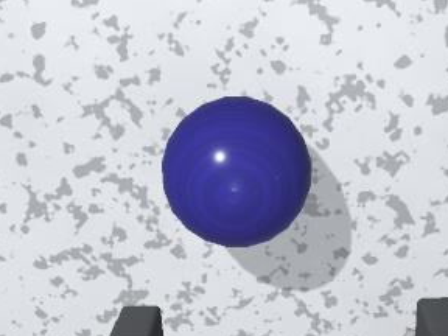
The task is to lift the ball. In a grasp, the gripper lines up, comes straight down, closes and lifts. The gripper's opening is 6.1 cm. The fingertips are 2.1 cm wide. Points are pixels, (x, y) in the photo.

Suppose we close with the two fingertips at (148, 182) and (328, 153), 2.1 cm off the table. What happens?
It's held firmly, and lifts cleanly.
